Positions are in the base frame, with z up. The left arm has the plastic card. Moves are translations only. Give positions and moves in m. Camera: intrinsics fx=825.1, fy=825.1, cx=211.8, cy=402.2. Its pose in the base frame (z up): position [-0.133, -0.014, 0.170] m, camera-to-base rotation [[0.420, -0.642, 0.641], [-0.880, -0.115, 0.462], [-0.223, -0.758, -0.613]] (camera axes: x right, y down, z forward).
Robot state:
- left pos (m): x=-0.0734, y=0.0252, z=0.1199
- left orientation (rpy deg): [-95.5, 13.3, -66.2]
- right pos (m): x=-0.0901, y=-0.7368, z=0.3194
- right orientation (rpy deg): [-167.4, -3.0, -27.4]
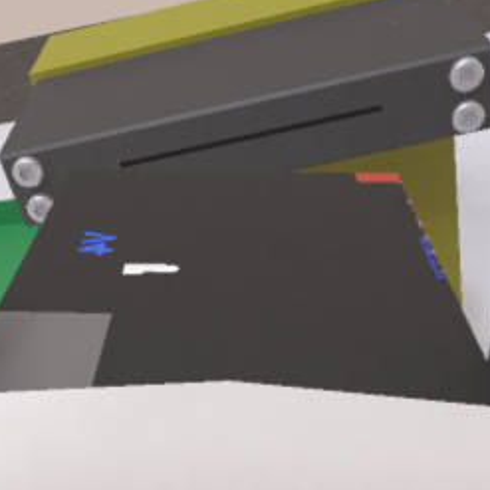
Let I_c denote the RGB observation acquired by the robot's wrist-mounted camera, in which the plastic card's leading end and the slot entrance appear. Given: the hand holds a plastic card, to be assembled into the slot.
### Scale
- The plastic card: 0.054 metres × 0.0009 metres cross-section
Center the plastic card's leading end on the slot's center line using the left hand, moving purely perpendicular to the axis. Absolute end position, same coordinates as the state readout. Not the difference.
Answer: x=-0.0726, y=0.0235, z=0.1123
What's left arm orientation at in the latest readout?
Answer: [-95.5, 13.3, -66.2]
